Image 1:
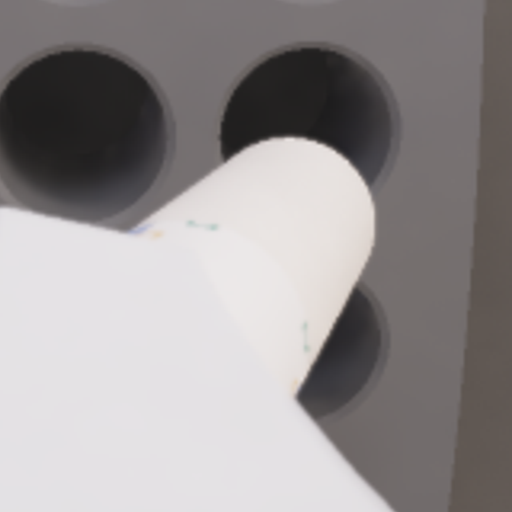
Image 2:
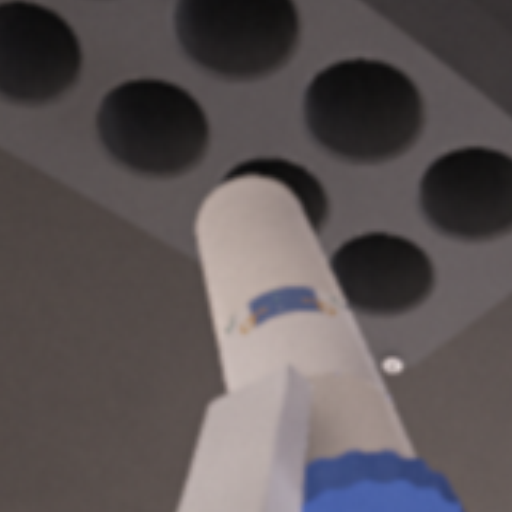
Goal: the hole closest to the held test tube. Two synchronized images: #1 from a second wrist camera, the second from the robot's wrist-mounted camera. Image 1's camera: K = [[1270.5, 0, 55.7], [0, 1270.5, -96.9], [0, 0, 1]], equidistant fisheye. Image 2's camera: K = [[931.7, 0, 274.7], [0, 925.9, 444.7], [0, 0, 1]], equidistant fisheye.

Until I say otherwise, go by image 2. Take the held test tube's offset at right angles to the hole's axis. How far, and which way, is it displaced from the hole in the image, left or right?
4 mm left
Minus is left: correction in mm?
4 mm
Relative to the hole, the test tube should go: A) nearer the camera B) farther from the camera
B
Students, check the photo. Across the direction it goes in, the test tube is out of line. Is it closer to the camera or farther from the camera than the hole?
Closer
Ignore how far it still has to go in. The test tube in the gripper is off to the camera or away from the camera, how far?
To the camera, 9 mm.
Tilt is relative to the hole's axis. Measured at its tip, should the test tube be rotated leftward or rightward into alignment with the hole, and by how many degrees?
Rightward, 12°
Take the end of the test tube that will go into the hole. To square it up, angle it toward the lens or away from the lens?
Toward the lens
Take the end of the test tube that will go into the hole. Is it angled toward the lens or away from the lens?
Away from the lens
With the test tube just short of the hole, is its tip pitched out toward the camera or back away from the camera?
Back away from the camera
